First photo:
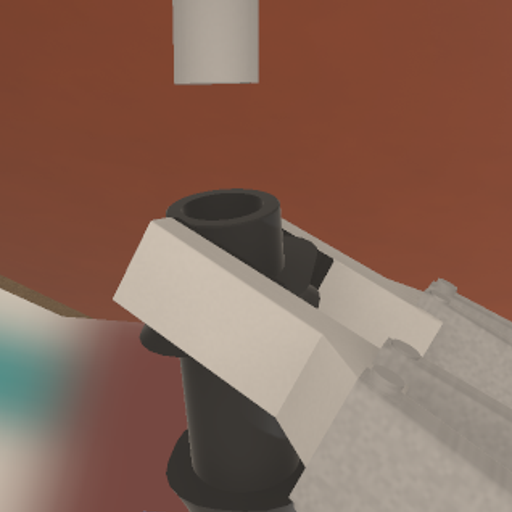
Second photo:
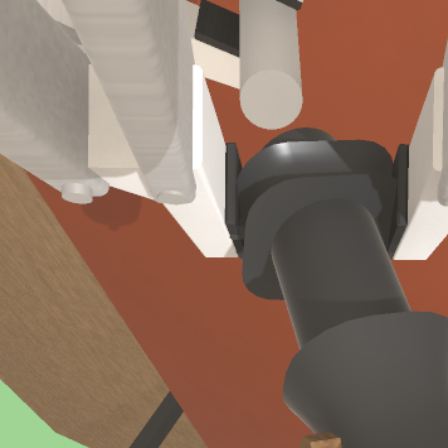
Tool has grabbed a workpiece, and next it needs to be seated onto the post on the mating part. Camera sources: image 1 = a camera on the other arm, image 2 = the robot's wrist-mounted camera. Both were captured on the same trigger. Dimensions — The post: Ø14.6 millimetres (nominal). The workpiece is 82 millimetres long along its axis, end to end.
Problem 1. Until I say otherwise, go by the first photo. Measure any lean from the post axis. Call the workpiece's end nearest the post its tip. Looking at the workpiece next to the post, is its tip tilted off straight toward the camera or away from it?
Its tip is tilted off toward the camera.

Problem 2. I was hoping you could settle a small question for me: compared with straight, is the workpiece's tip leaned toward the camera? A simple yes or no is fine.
Yes

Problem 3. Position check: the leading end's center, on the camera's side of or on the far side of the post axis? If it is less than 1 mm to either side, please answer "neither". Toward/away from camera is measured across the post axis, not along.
far side

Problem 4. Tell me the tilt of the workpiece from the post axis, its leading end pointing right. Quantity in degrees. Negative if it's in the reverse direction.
-4

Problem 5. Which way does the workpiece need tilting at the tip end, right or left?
Right
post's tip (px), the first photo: [216, 83]
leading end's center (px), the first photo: [222, 205]
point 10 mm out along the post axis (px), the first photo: [217, 141]
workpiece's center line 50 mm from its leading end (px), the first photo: [244, 440]
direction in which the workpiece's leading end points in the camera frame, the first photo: [-0.09, -0.95, -0.29]
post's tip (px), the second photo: [271, 100]
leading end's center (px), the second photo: [297, 171]
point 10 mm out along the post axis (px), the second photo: [272, 129]
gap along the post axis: 22 mm
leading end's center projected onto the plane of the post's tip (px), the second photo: [293, 105]
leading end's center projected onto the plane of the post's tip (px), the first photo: [220, 83]
